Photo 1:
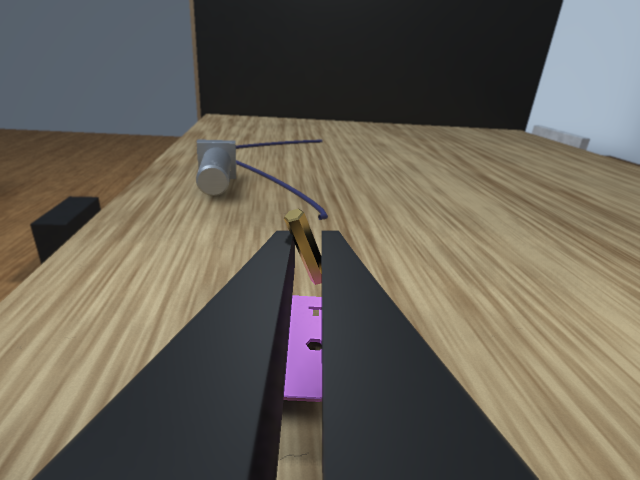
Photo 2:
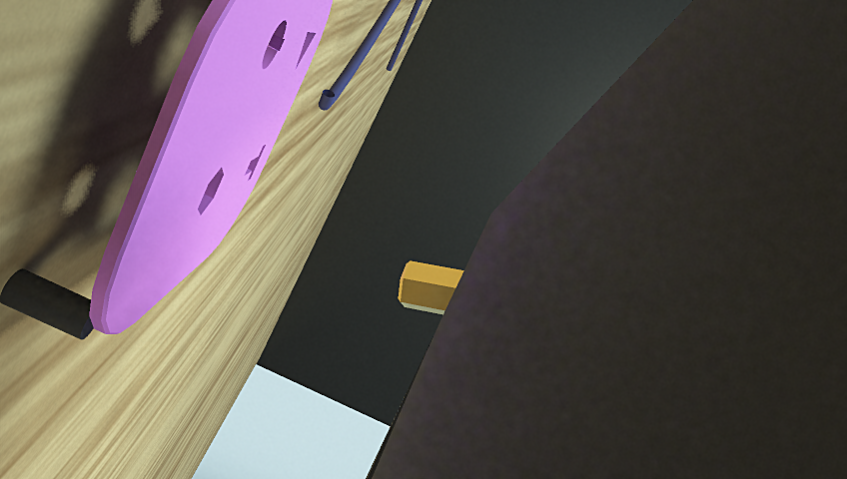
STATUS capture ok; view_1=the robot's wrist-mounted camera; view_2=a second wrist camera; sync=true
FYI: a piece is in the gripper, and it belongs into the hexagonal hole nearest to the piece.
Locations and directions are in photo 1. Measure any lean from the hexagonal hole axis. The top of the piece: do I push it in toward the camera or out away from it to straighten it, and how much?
Out away from the camera, 13.9 degrees

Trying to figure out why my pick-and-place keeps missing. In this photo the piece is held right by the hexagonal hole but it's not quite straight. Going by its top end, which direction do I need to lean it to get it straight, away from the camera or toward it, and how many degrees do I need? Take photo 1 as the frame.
Away from the camera, 13.9°

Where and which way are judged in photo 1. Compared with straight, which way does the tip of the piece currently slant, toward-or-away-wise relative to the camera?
Away from the camera

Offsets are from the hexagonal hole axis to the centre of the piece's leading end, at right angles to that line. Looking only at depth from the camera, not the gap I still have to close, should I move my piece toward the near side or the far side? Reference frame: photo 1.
Toward the near side.

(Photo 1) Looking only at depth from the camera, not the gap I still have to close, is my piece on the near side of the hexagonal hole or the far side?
It's on the far side.

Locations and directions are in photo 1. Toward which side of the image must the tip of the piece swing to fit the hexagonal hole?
Left
